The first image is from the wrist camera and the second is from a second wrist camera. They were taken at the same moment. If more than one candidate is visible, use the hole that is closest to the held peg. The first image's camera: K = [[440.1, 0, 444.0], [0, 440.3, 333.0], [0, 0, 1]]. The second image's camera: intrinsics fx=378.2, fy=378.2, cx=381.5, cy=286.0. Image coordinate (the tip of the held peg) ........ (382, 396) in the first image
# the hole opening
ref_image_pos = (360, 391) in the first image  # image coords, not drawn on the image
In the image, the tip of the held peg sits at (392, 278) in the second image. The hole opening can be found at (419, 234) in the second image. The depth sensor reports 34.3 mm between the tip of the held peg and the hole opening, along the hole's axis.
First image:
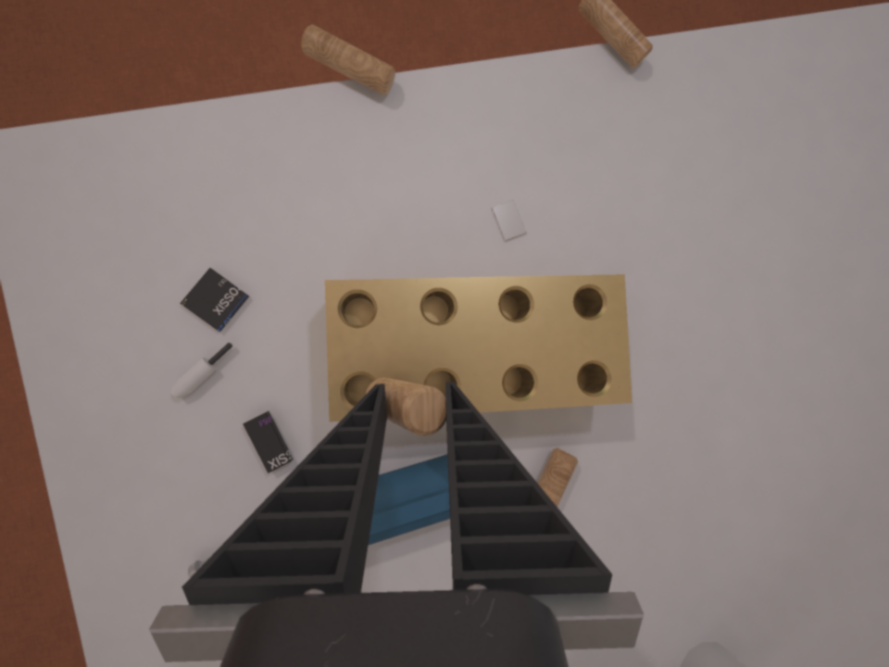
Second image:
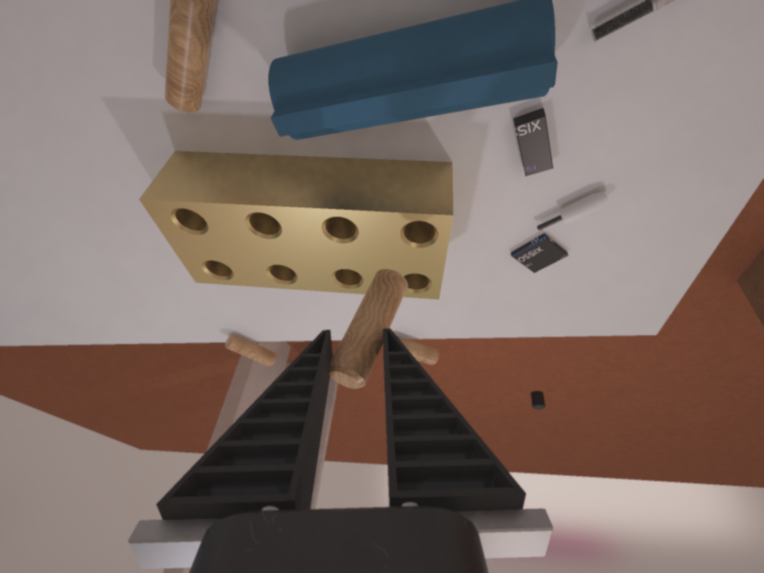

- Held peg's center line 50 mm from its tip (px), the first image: (416, 407)
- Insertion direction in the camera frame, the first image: [-0.14, 0.04, 0.99]
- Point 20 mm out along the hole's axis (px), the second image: (417, 260)
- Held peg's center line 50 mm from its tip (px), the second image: (355, 356)
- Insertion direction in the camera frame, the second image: [0.10, -0.79, 0.60]
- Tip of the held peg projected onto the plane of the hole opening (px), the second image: (397, 233)
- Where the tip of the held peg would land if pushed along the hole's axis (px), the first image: (383, 390)
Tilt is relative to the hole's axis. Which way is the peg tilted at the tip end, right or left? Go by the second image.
Right
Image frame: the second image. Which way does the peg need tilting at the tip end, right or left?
Left
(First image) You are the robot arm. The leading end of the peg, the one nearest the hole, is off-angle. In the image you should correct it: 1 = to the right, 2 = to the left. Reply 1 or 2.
1
